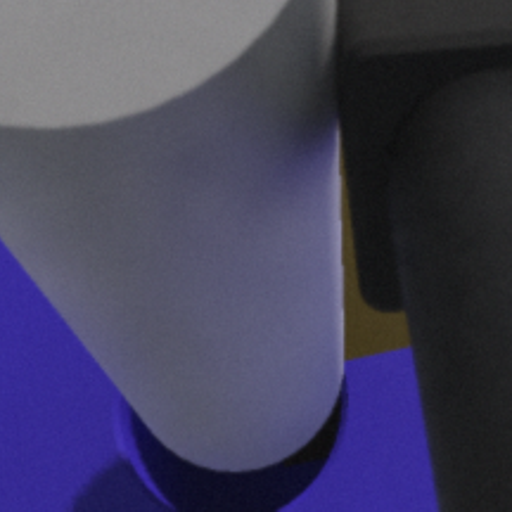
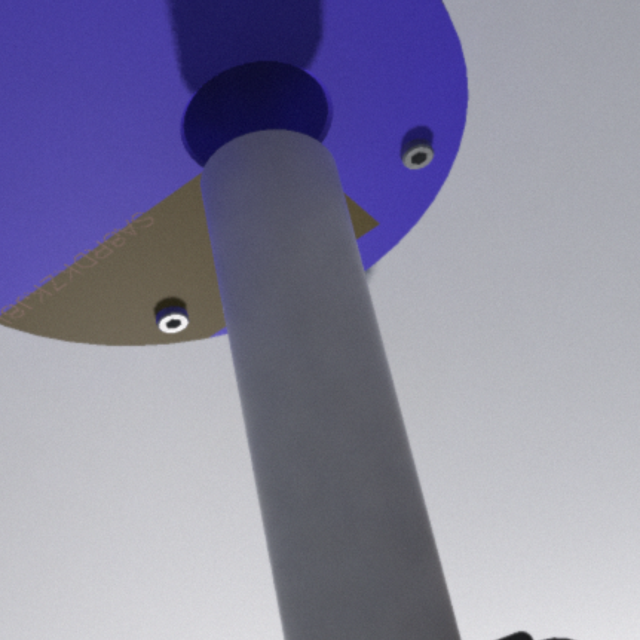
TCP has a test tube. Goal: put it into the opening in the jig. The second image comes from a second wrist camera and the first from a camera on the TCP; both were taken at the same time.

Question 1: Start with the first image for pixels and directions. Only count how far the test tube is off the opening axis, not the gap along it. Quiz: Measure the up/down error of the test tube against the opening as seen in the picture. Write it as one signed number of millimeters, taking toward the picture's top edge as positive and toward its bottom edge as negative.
+2.6 mm
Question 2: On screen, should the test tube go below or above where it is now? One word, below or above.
below
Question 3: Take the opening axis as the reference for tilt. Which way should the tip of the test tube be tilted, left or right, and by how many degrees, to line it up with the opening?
Right, 5 degrees
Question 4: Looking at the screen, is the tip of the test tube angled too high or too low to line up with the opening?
Too high
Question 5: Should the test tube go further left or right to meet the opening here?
left
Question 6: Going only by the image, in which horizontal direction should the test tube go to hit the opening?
Leftward
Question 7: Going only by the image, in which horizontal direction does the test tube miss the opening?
Rightward
